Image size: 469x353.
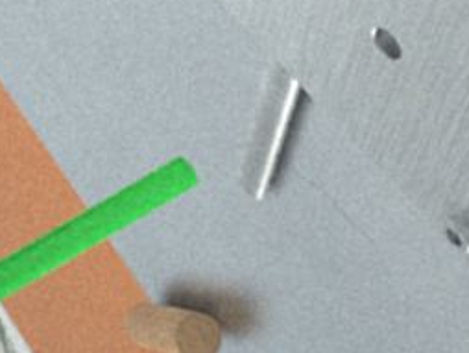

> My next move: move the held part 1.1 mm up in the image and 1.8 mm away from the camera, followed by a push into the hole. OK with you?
Yes. It's already straight, so go ahead.
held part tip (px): [187, 170]
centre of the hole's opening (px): [386, 44]
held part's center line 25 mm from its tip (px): [25, 265]
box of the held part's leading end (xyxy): [177, 155, 198, 185]
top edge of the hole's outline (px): [375, 29]
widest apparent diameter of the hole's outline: 37 px
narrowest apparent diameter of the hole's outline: 18 px
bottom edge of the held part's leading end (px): [197, 185]
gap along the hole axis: 33.6 mm
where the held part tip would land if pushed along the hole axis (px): [397, 47]
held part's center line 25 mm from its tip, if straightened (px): [25, 265]
